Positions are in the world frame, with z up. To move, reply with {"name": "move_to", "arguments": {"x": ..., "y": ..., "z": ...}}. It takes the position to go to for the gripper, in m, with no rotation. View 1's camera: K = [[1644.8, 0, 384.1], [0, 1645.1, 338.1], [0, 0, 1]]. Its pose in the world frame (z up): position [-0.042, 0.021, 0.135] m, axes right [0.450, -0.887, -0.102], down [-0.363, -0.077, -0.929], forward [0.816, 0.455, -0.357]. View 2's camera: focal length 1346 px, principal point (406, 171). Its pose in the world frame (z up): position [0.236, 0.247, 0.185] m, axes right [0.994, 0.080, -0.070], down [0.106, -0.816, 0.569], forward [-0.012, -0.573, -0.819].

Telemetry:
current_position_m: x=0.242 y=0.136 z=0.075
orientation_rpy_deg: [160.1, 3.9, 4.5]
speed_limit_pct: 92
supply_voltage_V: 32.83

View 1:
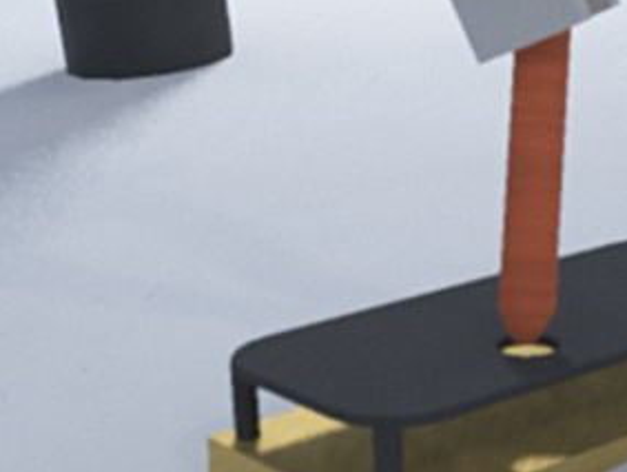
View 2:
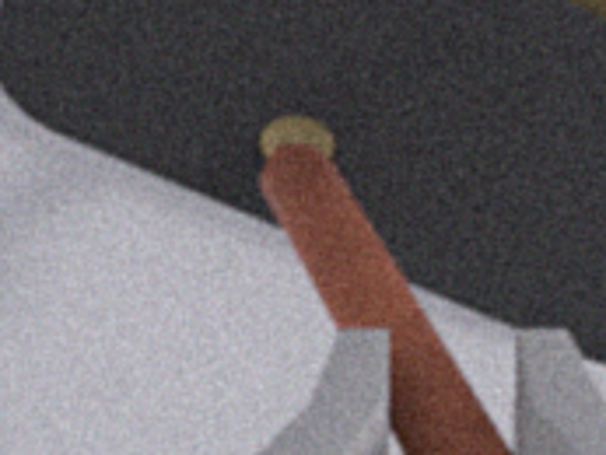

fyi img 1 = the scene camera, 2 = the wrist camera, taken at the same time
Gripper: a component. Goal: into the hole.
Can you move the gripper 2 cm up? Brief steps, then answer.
Now at x=0.242 y=0.136 z=0.075
Move by x=0.000 y=0.000 z=0.020
x: 0.242 + 0.000 = 0.242
y: 0.136 + 0.000 = 0.136
z: 0.075 + 0.020 = 0.095
Answer: {"name": "move_to", "arguments": {"x": 0.242, "y": 0.136, "z": 0.095}}
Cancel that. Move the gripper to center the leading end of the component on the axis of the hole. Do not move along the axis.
{"name": "move_to", "arguments": {"x": 0.244, "y": 0.136, "z": 0.075}}
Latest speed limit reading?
92%
